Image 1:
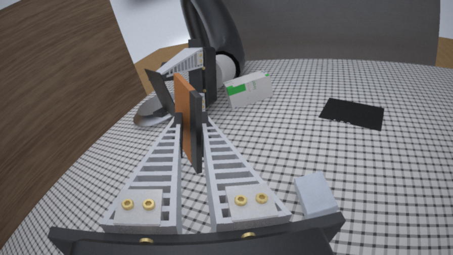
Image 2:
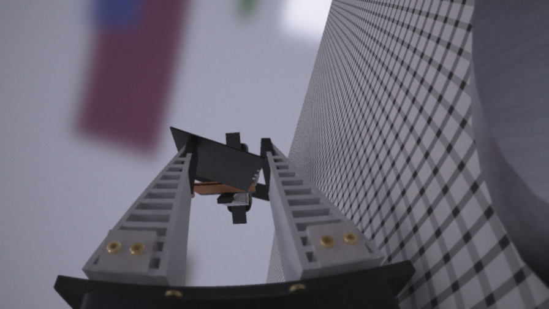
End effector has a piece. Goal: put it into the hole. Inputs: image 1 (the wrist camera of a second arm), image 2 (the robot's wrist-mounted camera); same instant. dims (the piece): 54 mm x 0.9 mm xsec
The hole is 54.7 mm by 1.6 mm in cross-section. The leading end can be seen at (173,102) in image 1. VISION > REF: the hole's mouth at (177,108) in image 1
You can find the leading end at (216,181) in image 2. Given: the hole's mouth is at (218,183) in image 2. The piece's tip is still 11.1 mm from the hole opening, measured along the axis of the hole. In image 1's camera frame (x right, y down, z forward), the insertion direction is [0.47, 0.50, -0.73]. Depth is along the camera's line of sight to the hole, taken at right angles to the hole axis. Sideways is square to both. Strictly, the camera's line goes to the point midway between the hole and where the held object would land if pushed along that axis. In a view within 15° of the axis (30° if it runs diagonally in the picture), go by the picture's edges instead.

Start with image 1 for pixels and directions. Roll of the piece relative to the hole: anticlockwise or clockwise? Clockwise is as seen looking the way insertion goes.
Clockwise
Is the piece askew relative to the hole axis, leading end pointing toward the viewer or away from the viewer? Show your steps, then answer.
Leading end at (173,102)
50 mm back along its center line: (160,93)
If it were straight, that would be at (160,82)
The difference has a component of 8.4 px away from the viewer
At about 0.88 px/mm, that's 8.4 / 0.88 = 9.5 mm
Its rear end leans asin(9.5 / 50) = 11° that way, so its leading end points toward the viewer
=> Toward
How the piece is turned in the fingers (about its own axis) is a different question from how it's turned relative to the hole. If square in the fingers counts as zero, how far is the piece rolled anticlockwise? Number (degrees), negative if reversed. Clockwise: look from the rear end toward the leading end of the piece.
-19
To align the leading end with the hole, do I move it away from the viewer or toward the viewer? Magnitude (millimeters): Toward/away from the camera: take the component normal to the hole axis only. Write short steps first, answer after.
Leading end at (173,102), hole at (177,108)
Gap along the axis ≈ 11.1 mm
Pushed straight in, it lands at (177,108)
Its miss has a component of 0.2 px away from the viewer
Scale that way ≈ 1.1 px/mm
Offset = 0.2 / 1.1 = 0.2 mm
=> Toward, 0.2 mm
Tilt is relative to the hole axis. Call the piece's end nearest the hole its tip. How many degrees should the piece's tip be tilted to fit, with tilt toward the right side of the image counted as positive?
-7°
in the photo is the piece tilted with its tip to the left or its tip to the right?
right
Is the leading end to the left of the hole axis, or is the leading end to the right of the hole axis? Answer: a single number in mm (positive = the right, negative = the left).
-0.1
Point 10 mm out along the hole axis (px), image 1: (173,102)
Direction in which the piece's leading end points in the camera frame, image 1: [0.49, 0.29, -0.82]
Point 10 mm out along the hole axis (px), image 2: (216,181)
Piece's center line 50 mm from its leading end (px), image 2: (216,163)
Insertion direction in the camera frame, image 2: [0.00, 0.29, 0.96]
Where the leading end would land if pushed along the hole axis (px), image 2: (218,183)
